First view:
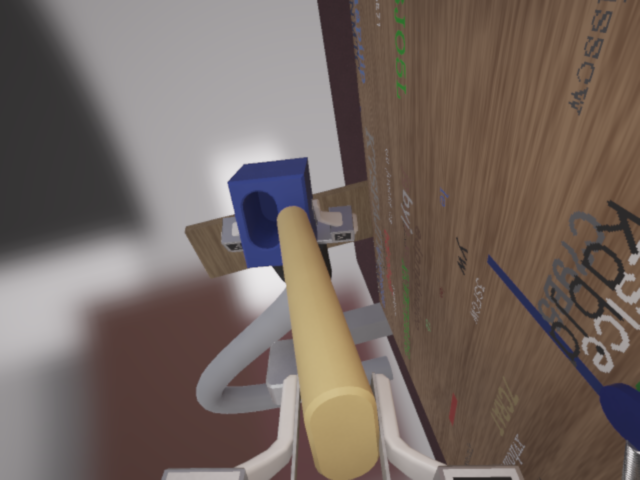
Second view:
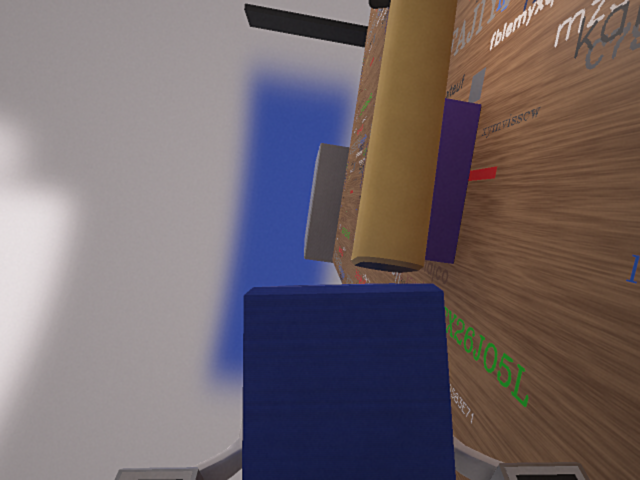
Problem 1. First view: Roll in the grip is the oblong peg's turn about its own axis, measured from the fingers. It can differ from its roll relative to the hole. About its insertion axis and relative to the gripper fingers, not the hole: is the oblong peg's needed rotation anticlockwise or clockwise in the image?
clockwise

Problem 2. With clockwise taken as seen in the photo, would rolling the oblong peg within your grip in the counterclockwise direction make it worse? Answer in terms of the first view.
Yes

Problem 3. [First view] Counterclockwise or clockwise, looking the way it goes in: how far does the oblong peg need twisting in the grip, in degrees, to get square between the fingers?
clockwise, 7 degrees

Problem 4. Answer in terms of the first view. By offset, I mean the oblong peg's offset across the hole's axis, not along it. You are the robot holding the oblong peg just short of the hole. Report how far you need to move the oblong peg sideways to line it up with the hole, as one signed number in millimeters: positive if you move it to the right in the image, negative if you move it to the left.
-20.1 mm

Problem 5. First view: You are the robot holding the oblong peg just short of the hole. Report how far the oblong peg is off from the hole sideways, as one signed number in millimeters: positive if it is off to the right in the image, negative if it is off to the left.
+20.1 mm

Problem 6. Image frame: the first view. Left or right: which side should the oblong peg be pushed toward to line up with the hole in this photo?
left

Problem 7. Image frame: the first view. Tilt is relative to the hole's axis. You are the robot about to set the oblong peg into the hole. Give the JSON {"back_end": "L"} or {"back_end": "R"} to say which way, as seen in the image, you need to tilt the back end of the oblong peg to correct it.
{"back_end": "L"}

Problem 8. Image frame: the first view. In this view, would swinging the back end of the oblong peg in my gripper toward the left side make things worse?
No

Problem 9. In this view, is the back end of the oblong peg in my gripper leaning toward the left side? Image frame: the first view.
No

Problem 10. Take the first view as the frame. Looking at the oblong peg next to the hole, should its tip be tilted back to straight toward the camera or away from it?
Its tip should be tilted back toward the camera.

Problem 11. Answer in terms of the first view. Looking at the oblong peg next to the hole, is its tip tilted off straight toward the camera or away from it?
Its tip is tilted off away from the camera.

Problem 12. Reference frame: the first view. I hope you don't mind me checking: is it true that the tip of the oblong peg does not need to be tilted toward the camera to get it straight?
No
